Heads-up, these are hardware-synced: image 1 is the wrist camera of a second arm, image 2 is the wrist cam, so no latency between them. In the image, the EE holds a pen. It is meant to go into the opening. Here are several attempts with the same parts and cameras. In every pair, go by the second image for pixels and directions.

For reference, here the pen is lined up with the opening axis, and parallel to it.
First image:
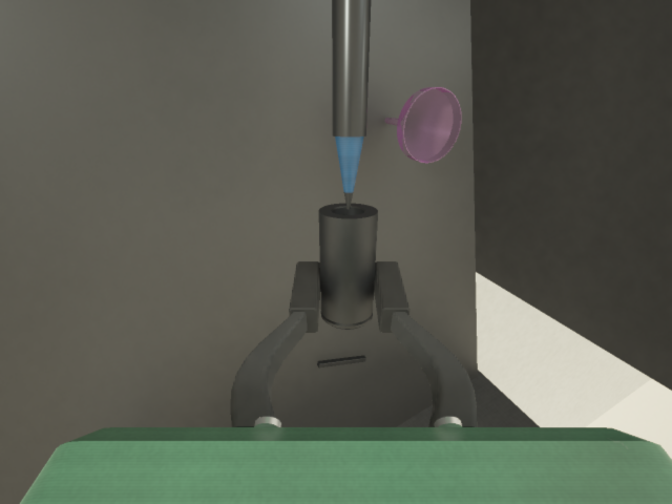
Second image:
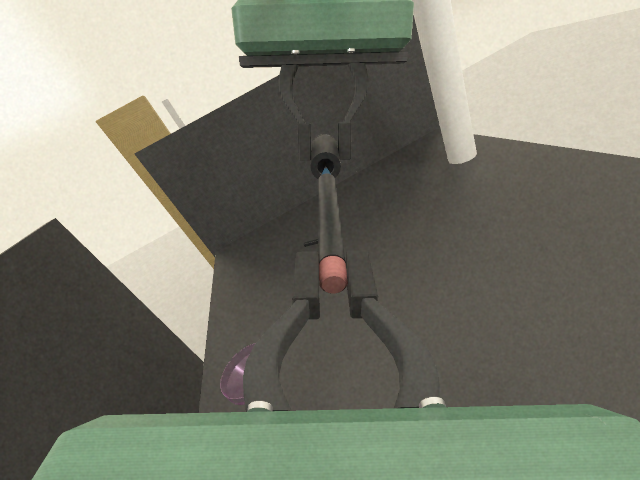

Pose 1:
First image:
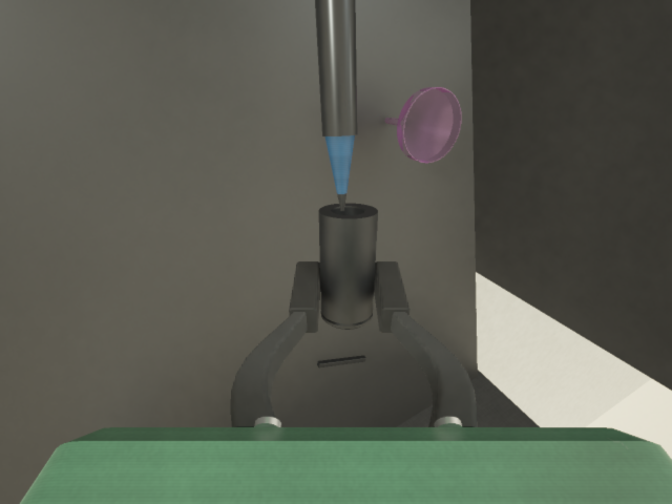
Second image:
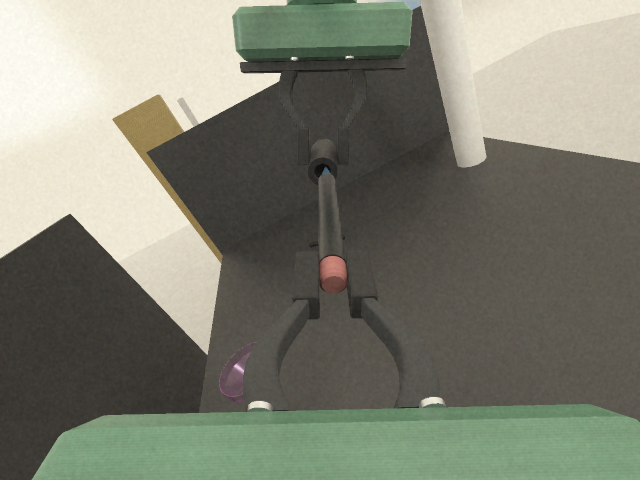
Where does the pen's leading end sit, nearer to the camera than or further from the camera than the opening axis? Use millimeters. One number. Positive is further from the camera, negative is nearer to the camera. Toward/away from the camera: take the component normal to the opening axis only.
-4
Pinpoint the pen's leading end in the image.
(325, 167)
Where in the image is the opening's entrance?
(322, 172)
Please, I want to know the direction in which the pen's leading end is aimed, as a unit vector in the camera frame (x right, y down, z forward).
[-0.01, -0.58, 0.81]

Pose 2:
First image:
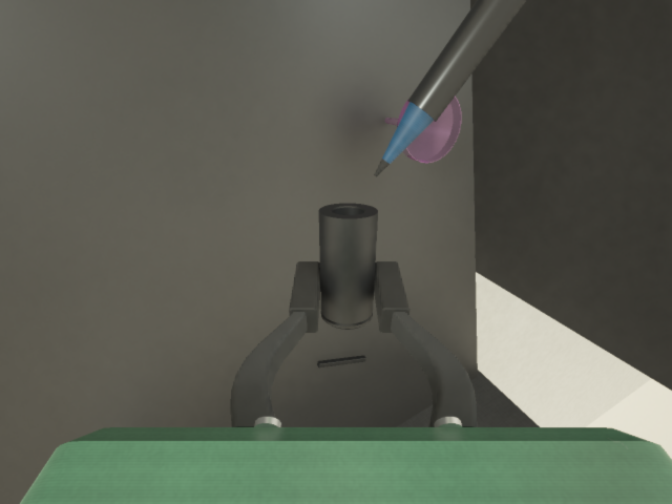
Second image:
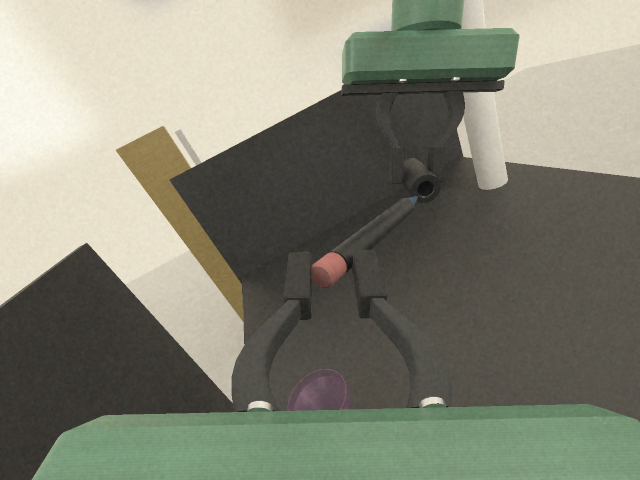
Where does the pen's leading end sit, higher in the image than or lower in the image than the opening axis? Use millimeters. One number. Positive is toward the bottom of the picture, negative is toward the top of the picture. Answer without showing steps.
1
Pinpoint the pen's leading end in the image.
(417, 196)
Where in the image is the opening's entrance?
(425, 189)
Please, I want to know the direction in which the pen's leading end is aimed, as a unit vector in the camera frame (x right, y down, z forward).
[0.55, -0.38, 0.75]
